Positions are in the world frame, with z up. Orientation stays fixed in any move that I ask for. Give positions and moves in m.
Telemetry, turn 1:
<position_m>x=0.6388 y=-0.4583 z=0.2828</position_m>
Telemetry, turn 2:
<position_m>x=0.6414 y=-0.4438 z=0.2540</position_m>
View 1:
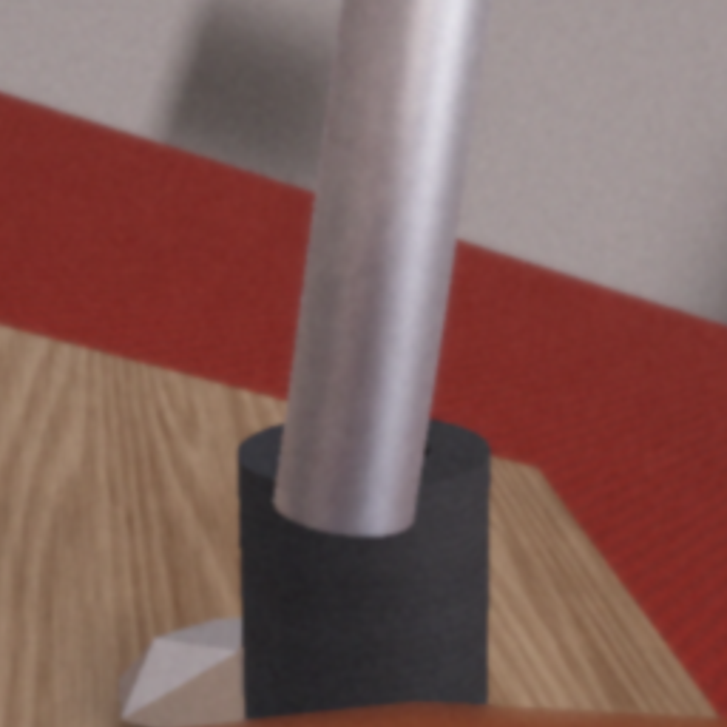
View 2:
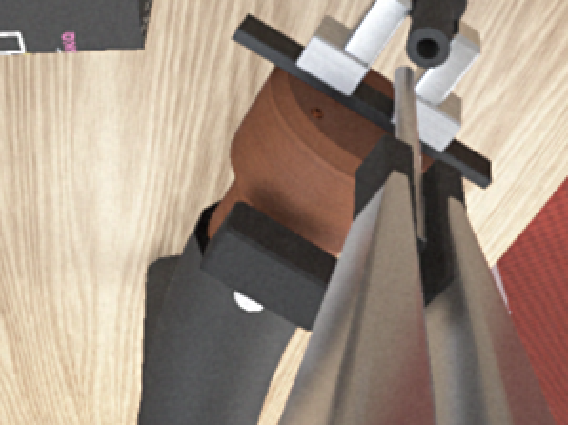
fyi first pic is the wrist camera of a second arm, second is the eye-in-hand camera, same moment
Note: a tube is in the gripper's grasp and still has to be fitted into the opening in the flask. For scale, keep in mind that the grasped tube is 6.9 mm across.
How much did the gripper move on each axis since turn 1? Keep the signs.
x=0.0026 y=0.0145 z=-0.0288
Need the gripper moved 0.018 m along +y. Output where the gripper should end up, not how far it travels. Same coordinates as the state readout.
x=0.6414 y=-0.4258 z=0.2540
